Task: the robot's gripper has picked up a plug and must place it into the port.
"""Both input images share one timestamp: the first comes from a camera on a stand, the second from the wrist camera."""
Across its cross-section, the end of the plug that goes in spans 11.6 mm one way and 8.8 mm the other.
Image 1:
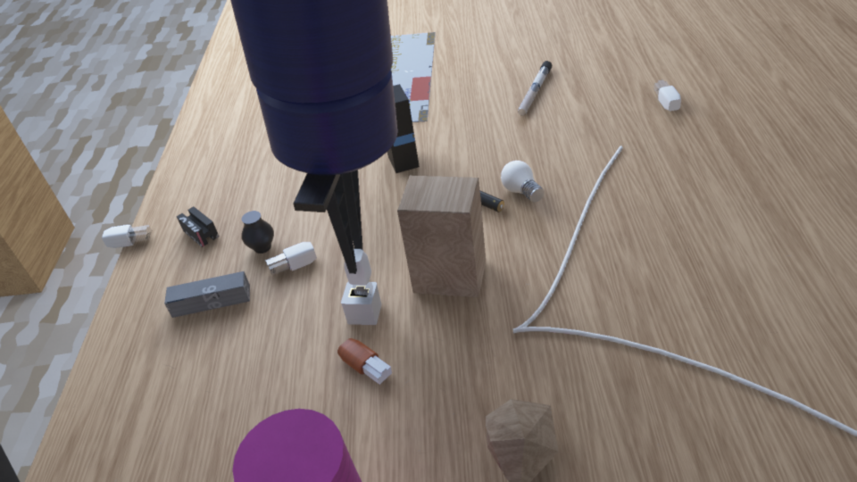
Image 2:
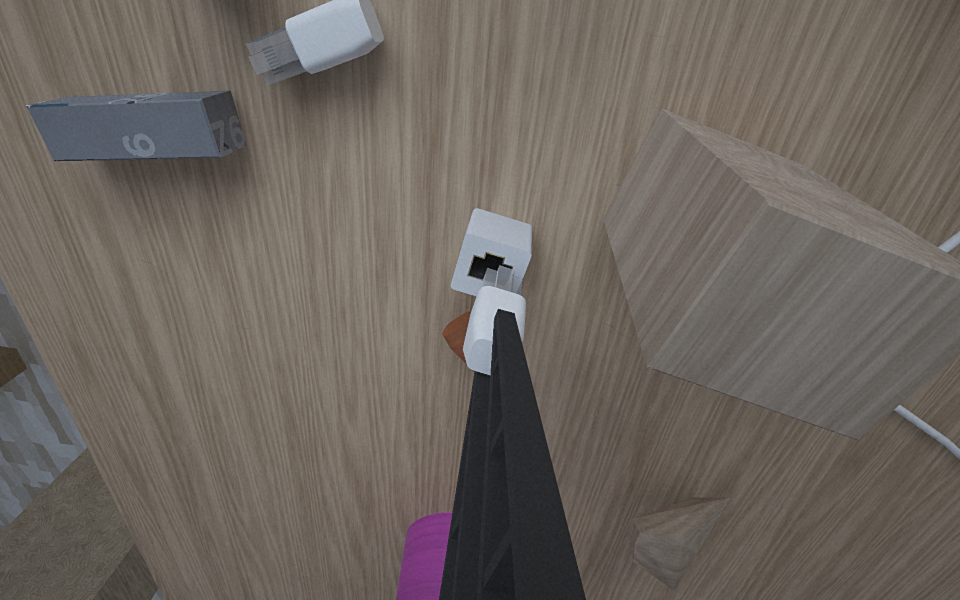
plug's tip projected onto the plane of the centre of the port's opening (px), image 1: (365, 293)
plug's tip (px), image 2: (501, 281)
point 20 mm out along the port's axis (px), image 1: (353, 272)
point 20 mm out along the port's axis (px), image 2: (483, 304)

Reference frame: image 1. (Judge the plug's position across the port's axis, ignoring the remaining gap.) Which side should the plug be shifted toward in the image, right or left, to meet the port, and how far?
Left, 4 mm

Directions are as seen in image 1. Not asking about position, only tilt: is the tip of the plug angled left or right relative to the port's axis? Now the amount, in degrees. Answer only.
right, 1°
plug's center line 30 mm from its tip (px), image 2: (493, 341)
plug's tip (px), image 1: (364, 291)

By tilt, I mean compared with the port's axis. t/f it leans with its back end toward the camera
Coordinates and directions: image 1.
true

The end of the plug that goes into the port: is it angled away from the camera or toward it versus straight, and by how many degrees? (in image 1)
Away from the camera, 3°
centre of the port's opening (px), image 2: (489, 271)
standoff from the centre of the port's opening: 2 mm
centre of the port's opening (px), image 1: (359, 292)
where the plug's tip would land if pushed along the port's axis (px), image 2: (502, 277)
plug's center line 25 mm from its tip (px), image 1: (357, 267)

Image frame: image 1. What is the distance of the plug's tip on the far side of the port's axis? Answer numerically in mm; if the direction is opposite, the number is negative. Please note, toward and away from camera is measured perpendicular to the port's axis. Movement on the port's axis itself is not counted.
-3

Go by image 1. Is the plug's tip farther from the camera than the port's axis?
no

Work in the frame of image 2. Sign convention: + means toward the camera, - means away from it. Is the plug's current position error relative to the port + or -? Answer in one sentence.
The error is -.

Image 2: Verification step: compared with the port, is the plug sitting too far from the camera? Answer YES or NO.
YES

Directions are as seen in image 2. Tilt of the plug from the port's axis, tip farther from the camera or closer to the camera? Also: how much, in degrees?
closer, 3°

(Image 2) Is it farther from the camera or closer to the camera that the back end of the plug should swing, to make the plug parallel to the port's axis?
closer
